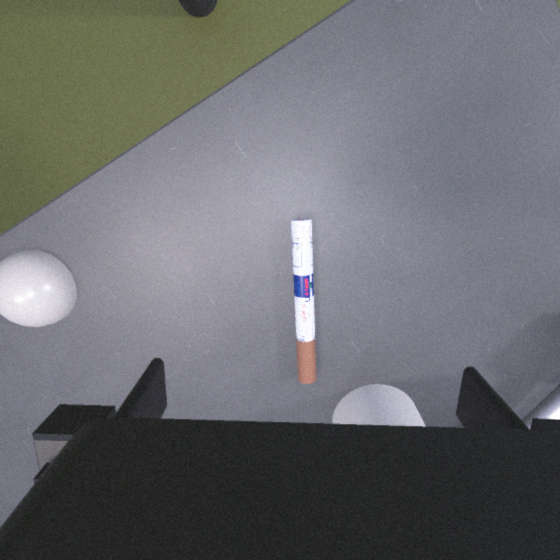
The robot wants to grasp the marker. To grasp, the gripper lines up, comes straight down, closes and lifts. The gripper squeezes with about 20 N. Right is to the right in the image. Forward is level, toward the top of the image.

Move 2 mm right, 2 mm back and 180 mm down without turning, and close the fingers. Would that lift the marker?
Yes.

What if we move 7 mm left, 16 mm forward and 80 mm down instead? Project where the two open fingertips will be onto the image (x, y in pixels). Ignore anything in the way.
[195, 277] and [388, 281]

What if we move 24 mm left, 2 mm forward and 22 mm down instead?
[123, 348] and [376, 355]

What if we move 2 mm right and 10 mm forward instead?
[170, 358] and [469, 367]

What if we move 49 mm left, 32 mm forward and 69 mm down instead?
[105, 251] and [311, 256]

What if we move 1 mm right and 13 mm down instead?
[178, 365] and [446, 372]

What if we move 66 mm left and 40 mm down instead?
[52, 333] and [277, 339]

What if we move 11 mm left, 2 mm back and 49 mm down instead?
[174, 331] and [392, 337]
